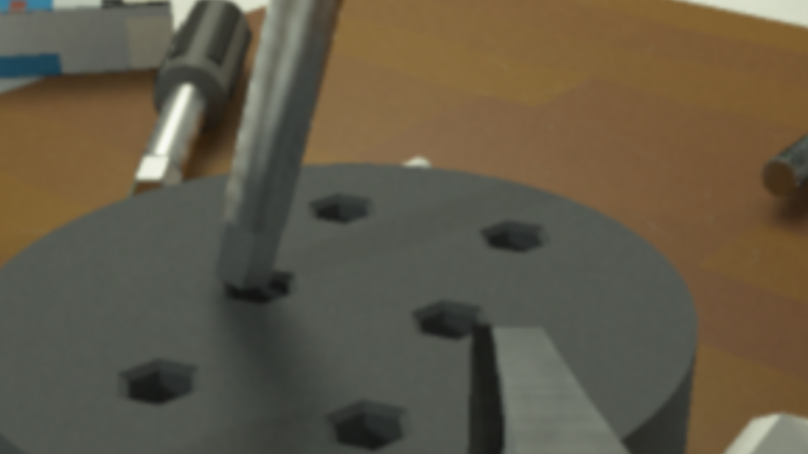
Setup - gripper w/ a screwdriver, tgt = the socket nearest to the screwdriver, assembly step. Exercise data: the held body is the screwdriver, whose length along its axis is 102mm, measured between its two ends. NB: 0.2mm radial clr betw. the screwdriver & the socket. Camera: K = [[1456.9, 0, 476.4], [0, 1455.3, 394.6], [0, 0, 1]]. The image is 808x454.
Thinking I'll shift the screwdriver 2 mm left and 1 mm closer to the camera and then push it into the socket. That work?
Not yet. That move goes the wrong way. Swing the screwdriver's top 15 degrees left and 11 degrees farther from the camera, pivoting on its tip. Shift the screwdriver 2 mm right and 1 mm closer to the camera. Then push it straight in.
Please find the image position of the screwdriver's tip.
[240, 273]
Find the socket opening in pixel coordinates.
[260, 285]
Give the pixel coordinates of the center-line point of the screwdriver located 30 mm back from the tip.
[285, 85]
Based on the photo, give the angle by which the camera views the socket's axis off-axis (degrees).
63 degrees
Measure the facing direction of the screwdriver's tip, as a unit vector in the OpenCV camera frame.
[-0.29, 0.74, 0.61]
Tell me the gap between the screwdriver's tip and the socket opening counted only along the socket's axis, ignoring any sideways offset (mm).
1 mm
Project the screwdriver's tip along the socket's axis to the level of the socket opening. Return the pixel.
[241, 281]
